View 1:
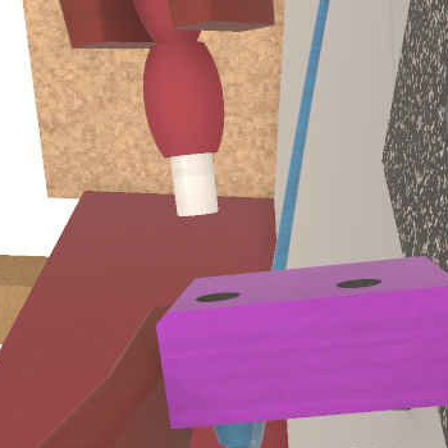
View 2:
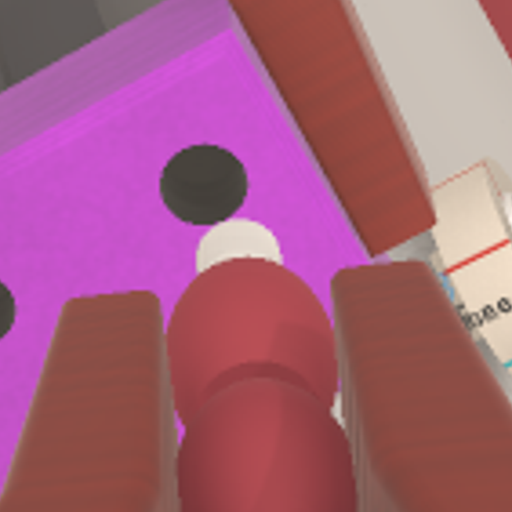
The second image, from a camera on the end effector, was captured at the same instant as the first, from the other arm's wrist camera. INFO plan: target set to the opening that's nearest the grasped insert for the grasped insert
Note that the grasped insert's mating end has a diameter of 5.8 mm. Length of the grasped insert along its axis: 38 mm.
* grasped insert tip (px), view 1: (198, 213)
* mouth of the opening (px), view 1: (217, 297)
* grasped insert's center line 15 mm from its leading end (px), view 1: (184, 103)
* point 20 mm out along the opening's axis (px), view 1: (200, 154)
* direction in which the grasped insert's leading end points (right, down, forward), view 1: [0.10, 0.97, 0.23]
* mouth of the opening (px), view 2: (203, 185)
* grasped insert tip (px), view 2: (237, 255)
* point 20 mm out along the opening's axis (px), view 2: (215, 303)
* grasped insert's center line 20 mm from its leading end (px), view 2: (255, 396)
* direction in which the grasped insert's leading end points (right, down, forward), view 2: [0.01, -0.46, 0.89]
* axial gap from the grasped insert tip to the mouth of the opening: 11.9 mm
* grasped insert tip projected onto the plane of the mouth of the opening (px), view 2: (229, 188)
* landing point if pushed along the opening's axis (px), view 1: (208, 296)
